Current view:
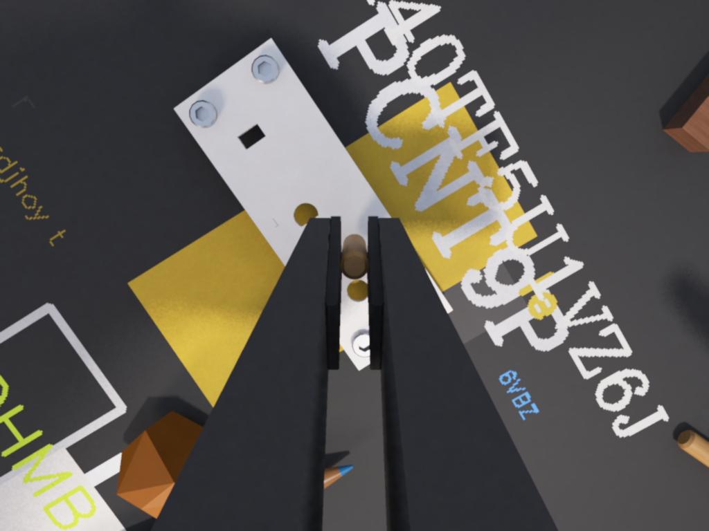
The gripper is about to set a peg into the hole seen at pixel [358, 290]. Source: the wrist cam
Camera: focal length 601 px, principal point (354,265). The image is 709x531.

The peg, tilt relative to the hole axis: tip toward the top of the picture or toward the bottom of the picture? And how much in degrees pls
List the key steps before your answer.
Tip at (354,244)
30 mm back along its center line: (354,262)
If it were straight, that would be at (353,264)
The difference has a component of 1.9 px toward the top of the picture
At about 4.72 px/mm, that's 1.9 / 4.72 = 0.4 mm
Its back end leans asin(0.4 / 30) = 1° that way, so its tip points toward the bottom of the picture
Answer: 1 deg down
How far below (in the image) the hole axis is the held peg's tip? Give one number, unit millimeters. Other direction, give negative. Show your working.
Tip at (354,244), hole at (358,290)
Gap along the axis ≈ 2.3 mm
Pushed straight in, it lands at (354,243)
Its miss has a component of 47.2 px toward the top of the picture
Scale that way ≈ 3.73 px/mm
Offset = 47.2 / 3.73 = 12.7 mm
Answer: -12.7
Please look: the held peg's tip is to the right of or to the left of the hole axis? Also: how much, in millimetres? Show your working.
Tip at (354,244), hole at (358,290)
Gap along the axis ≈ 2.3 mm
Pushed straight in, it lands at (354,243)
Its miss has a component of 3.8 px left
Scale that way ≈ 3.79 px/mm
Offset = 3.8 / 3.79 = 1.0 mm
Answer: 1.0 mm left
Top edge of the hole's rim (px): (358,279)
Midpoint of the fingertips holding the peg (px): (354,246)
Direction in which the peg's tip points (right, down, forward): [0.00, -0.16, 0.99]
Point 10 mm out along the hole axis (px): (358,299)
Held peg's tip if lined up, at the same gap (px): (358,292)
